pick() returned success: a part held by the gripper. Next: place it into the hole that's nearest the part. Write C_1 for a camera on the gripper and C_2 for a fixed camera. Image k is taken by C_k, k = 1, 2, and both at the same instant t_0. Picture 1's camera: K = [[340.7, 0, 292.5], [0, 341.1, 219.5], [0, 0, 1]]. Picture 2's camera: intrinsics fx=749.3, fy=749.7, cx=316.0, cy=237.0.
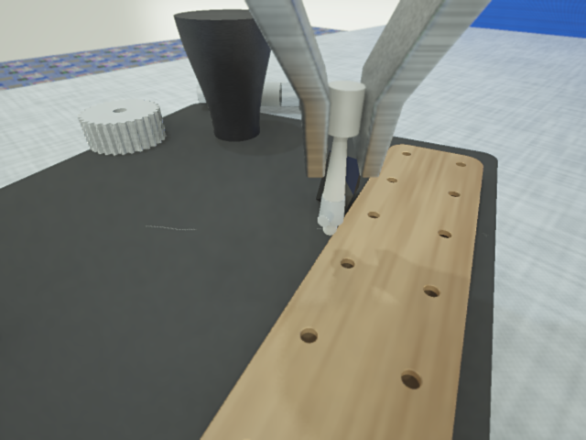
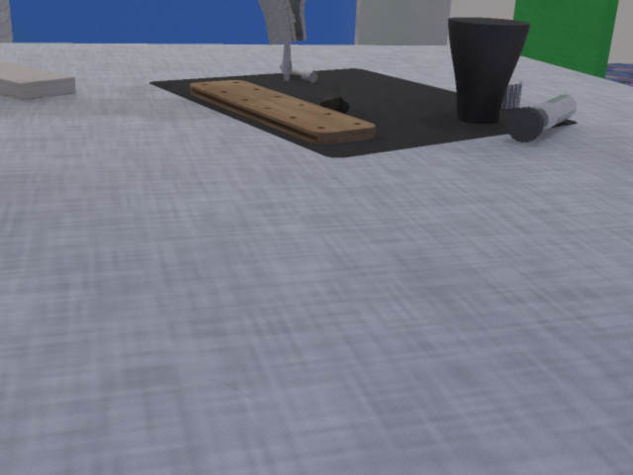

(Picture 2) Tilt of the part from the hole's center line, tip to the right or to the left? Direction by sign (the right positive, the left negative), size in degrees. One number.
+1
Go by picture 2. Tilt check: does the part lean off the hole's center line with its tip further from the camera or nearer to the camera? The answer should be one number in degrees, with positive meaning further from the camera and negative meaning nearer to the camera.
+1
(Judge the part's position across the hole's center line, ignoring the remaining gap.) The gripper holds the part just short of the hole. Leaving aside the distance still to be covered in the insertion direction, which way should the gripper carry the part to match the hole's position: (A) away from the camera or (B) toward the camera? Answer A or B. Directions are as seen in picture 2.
B
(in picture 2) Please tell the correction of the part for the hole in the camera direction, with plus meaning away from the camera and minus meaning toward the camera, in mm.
-4.9 mm
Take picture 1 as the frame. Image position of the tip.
(329,231)
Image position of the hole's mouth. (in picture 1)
(347,262)
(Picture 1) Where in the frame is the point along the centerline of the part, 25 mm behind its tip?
(336,173)
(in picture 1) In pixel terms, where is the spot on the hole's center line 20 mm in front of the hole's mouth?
(353,222)
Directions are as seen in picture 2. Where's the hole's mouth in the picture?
(278,96)
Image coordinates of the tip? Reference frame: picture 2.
(286,80)
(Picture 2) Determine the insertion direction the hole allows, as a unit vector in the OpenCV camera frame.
[-0.04, 0.93, 0.36]
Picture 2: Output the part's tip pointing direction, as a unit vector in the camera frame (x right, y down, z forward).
[-0.03, 0.92, 0.39]
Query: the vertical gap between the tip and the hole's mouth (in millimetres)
13.1
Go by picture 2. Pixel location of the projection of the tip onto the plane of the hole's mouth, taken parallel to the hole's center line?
(286,95)
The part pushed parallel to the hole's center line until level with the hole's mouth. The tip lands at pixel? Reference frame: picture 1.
(327,257)
